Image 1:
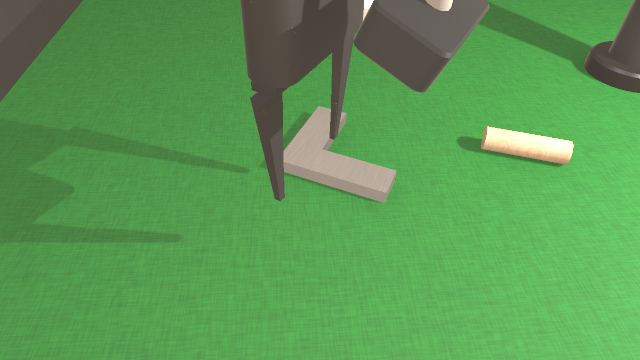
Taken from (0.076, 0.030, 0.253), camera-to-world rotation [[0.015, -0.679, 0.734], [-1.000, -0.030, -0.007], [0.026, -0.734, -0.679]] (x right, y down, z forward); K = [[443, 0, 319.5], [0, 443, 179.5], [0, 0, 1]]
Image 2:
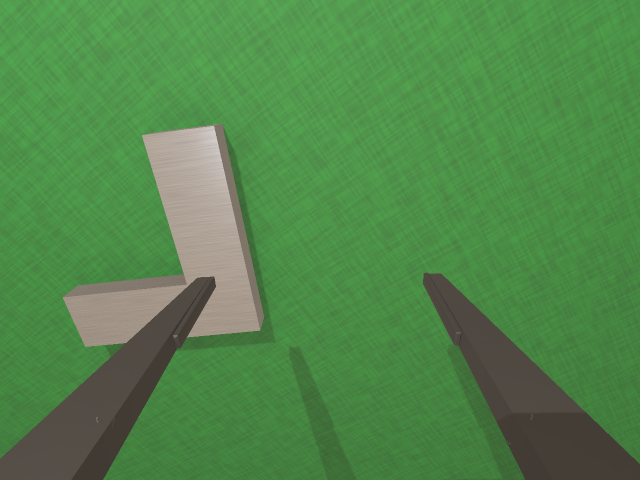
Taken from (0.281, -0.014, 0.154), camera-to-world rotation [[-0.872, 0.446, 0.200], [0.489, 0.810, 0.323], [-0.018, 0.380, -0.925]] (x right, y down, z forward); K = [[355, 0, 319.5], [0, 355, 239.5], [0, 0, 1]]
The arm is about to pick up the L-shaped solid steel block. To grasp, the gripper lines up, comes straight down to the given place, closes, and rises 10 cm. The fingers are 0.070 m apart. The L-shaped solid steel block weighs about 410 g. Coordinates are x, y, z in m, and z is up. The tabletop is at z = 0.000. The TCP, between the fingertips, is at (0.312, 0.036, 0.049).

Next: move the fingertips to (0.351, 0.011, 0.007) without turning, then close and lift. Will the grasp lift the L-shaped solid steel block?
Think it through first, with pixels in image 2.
Open fingertips: (137, 229) and (293, 226)
Their height above the table: 0.007 m
Way in: clear.
The fingers overlap it by 0.005 m from their tips.
Width at the pads: 0.028 m
Once gripped, the pads press on it head-on.
Weight: about 410 g
Center of mass: (182, 268), 0.026 m horizontally from the middle of where it's gripped
The pads can hold that.
Answer: Yes
